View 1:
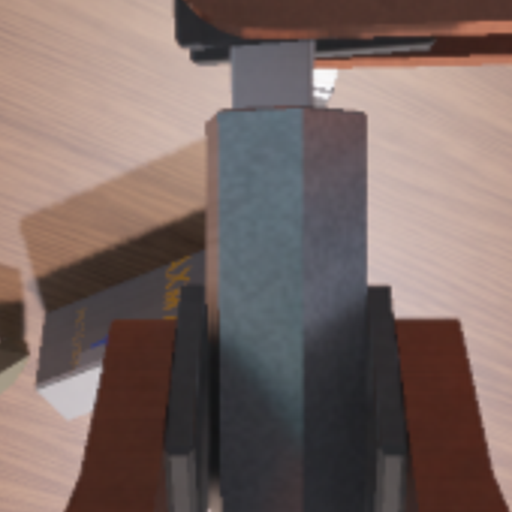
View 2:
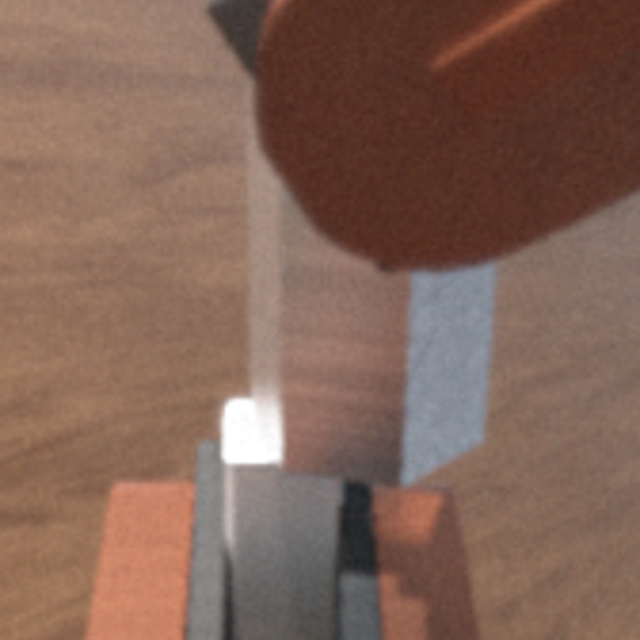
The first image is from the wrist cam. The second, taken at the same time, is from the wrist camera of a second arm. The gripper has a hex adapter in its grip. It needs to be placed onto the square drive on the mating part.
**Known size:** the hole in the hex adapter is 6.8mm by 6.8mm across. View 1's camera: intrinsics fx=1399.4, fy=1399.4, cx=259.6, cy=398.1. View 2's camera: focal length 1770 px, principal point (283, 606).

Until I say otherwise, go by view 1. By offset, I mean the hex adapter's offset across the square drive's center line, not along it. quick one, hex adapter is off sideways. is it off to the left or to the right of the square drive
to the right
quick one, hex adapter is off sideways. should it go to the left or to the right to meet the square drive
to the left
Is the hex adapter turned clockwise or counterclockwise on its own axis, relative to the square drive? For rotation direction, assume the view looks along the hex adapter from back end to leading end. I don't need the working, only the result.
clockwise
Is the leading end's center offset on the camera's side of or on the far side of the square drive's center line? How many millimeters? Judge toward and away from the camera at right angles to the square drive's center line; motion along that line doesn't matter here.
camera's side, 4.6 mm
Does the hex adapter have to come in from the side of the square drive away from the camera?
No
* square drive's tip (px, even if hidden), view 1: (274, 113)
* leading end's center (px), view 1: (284, 115)
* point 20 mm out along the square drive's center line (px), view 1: (275, 362)
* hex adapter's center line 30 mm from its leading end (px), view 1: (286, 500)
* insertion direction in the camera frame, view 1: [-0.01, -1.00, -0.08]
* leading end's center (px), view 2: (365, 430)
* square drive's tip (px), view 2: (283, 430)
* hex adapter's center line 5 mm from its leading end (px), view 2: (367, 349)
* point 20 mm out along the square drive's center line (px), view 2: (283, 77)
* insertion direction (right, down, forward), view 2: [0.00, 0.81, 0.58]
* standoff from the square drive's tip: 0.7 mm
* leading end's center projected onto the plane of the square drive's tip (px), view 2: (364, 441)
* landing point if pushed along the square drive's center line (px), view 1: (284, 106)
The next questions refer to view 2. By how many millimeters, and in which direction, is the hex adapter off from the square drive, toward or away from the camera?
1.0 mm toward the camera
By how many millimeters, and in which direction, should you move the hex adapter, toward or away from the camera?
1.0 mm away from the camera
